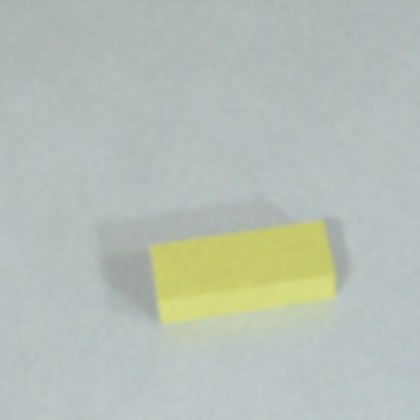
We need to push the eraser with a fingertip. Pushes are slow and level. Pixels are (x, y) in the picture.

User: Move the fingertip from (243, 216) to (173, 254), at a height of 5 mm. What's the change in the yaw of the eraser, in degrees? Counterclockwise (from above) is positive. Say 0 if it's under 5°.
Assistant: 7
